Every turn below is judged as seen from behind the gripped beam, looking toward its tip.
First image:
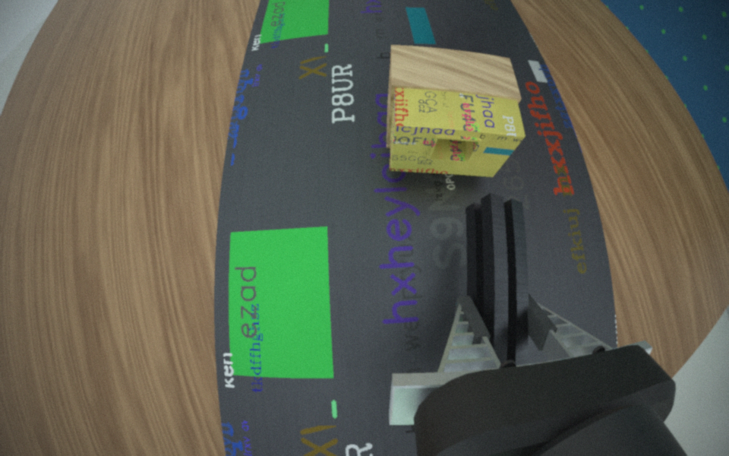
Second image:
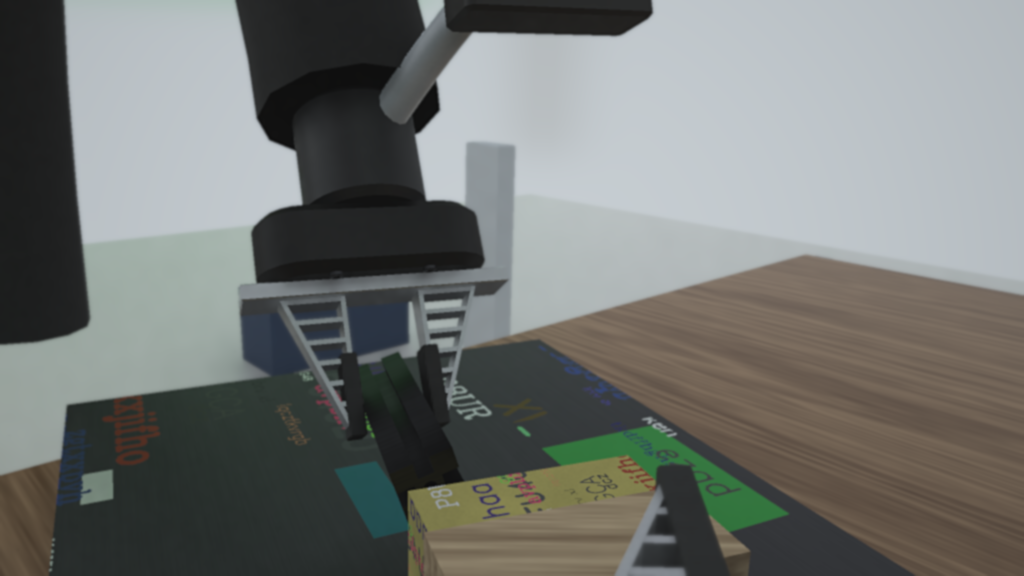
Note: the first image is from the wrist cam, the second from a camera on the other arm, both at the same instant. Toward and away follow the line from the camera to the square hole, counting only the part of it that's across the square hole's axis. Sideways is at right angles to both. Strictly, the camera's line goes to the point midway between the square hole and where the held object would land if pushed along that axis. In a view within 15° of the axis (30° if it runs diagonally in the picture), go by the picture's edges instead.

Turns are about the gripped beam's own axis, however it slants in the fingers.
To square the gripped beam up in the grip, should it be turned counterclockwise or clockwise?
counterclockwise

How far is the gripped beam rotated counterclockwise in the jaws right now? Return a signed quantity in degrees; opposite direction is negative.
-18
